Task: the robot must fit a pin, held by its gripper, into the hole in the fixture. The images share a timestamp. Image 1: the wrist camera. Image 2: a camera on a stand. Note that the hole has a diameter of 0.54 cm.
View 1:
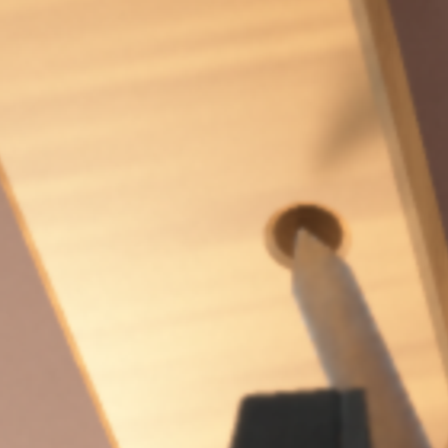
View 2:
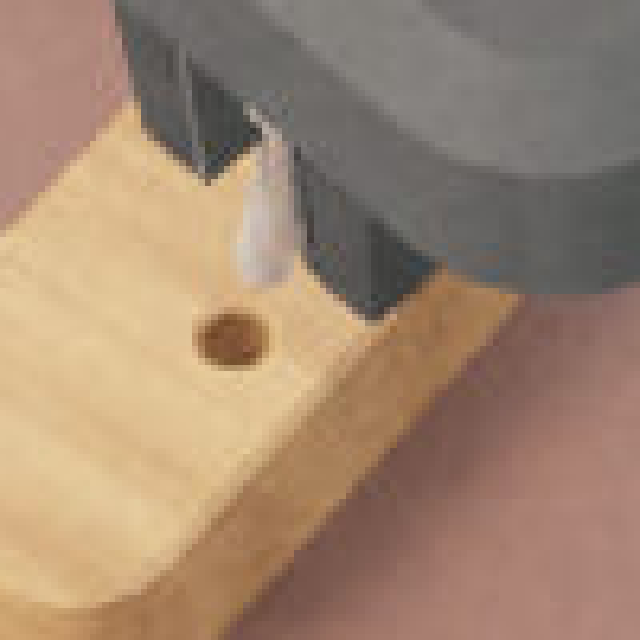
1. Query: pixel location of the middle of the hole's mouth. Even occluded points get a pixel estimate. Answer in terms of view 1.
(307, 238)
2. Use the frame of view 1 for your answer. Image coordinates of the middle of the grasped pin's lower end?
(301, 233)
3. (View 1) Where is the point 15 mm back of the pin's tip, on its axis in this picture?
(349, 344)
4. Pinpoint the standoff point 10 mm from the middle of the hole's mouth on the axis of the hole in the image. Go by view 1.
(302, 311)
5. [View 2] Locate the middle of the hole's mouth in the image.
(236, 334)
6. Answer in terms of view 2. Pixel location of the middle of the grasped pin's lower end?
(258, 289)
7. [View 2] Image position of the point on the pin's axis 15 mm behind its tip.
(274, 221)
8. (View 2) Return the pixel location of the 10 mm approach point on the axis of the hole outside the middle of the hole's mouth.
(225, 268)
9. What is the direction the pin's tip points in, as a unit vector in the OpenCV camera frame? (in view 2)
[-0.18, 0.29, 0.94]
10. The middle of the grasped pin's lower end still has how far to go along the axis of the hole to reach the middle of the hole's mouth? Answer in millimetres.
3.6 mm
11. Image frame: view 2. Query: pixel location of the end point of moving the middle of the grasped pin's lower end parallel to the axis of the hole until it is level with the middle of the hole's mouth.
(262, 312)
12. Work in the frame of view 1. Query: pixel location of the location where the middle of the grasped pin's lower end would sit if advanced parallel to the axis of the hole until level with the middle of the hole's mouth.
(303, 208)
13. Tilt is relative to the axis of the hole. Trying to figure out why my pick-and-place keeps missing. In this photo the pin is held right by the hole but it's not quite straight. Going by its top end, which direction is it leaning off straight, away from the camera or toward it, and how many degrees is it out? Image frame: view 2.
Toward the camera, 12°
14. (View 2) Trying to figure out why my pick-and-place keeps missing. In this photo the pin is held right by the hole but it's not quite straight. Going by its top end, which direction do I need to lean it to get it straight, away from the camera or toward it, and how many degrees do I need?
Away from the camera, 12°
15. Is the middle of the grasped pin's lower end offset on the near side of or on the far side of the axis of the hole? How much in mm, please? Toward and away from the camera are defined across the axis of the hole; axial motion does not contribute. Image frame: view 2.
1.6 mm to the far side
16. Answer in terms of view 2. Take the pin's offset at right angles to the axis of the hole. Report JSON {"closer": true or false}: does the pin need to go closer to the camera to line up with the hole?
{"closer": true}
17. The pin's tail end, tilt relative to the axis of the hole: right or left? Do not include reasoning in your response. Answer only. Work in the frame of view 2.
right
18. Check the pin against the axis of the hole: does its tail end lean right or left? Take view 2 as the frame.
right
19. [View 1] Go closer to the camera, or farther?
Farther.
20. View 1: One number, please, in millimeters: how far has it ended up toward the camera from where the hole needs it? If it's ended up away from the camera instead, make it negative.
+2.7 mm
